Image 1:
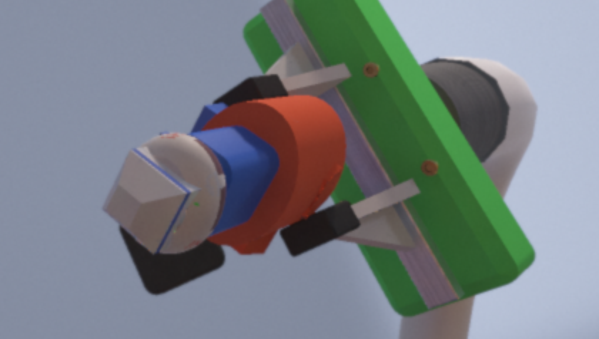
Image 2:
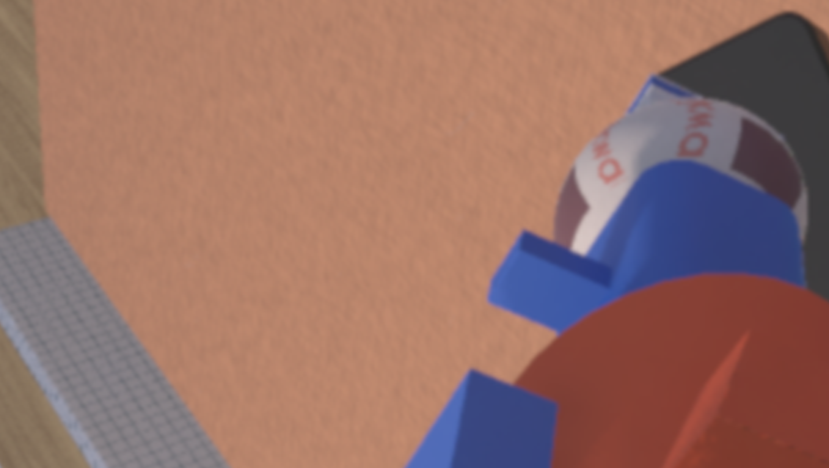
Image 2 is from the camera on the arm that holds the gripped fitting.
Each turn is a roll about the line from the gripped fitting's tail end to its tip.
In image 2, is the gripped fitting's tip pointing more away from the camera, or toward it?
Away
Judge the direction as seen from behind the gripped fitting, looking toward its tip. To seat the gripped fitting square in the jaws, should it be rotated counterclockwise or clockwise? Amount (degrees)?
Counterclockwise, 29°
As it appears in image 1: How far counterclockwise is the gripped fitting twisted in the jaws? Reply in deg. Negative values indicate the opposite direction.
29
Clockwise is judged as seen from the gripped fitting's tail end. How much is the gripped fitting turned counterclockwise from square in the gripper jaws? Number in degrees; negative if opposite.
-29
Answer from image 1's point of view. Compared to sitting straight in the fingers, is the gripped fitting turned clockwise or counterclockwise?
Counterclockwise
